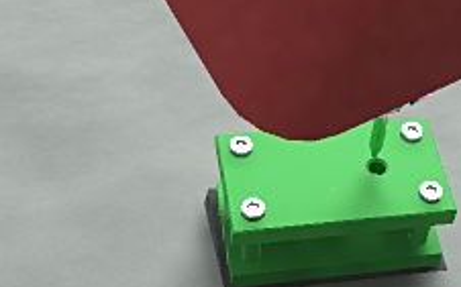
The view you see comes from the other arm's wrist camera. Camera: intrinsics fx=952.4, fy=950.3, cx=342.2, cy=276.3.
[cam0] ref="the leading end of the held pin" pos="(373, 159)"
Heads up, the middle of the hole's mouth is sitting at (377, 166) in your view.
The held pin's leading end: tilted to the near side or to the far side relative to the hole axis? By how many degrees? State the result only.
0 degrees
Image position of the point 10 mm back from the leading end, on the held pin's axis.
(378, 131)
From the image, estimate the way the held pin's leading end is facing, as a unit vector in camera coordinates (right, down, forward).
[-0.11, 0.55, 0.83]
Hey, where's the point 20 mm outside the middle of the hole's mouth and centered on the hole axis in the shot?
(388, 110)
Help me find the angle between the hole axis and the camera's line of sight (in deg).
41
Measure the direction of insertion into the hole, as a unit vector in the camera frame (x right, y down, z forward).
[-0.11, 0.55, 0.83]
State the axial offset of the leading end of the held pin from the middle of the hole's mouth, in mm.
2.7
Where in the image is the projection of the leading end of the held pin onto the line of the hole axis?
(378, 159)
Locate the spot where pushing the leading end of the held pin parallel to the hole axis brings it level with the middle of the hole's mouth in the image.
(371, 166)
